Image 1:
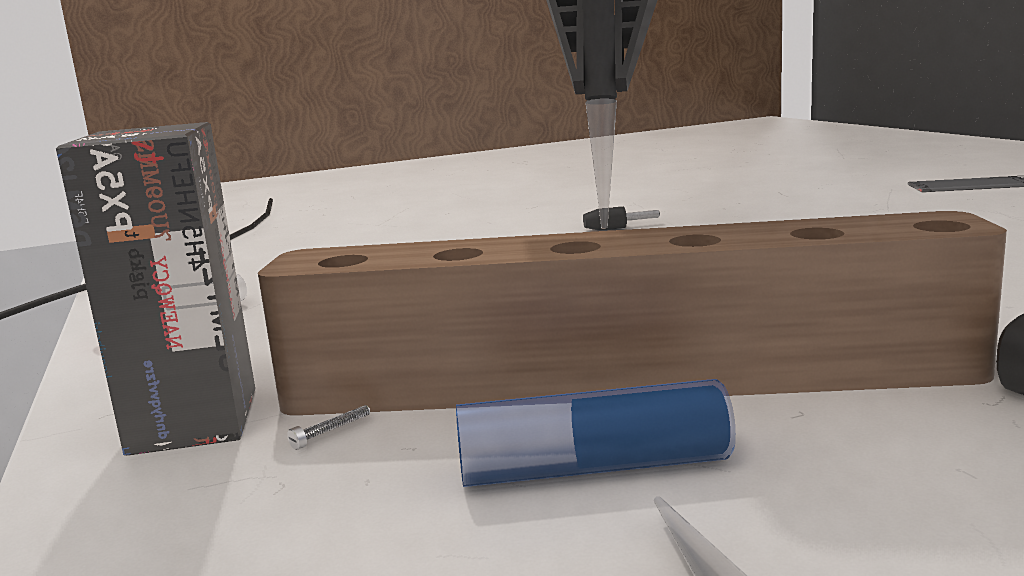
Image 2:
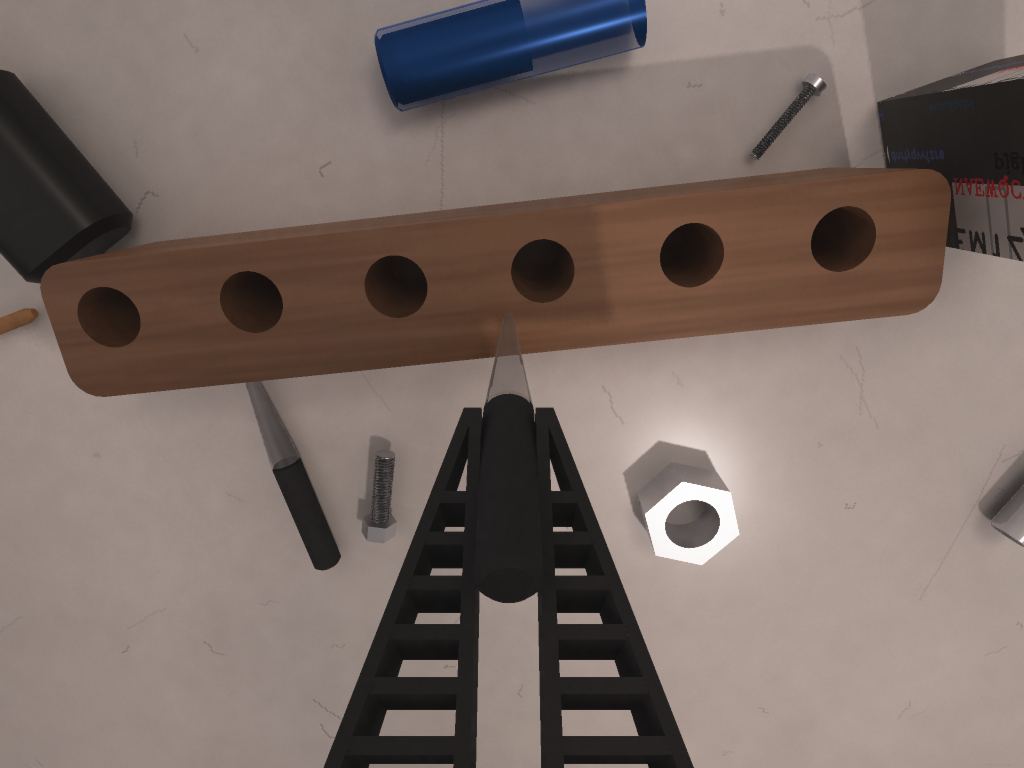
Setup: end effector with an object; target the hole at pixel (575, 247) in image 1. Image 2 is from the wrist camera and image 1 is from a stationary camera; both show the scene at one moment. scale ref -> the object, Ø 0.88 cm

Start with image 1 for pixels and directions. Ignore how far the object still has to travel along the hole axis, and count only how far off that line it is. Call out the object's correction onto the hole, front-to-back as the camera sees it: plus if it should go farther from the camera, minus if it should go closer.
-8.4 mm
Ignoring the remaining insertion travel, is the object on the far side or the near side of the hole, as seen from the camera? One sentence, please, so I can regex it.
It is on the far side.
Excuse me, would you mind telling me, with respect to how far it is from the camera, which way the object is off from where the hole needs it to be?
Too far from the camera
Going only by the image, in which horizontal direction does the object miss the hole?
Rightward
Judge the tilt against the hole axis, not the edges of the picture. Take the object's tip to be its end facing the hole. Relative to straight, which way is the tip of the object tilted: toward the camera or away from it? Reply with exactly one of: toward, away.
toward
